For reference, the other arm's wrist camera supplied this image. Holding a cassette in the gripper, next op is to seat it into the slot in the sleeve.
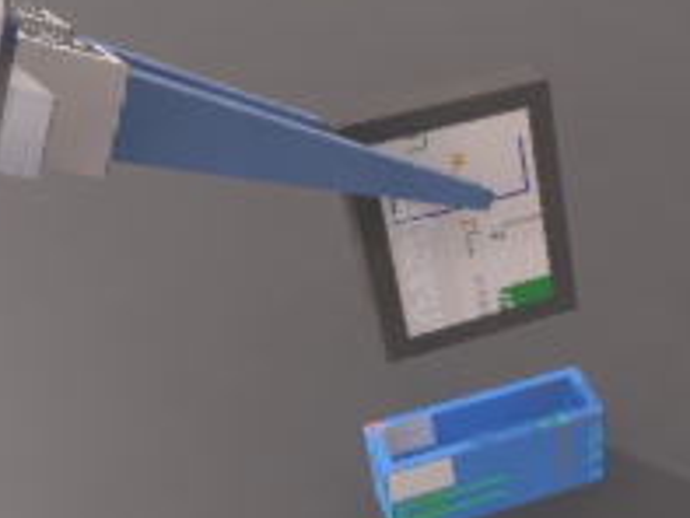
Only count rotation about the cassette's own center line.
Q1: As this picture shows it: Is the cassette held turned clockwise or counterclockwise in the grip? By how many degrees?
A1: 10.3 degrees clockwise
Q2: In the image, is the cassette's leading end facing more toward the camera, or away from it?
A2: away
